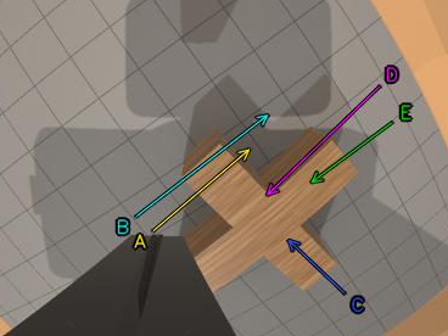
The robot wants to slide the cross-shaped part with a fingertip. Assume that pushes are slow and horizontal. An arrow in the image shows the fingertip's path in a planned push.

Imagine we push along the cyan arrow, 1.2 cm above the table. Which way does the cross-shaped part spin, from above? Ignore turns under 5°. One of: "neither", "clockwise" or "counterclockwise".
clockwise
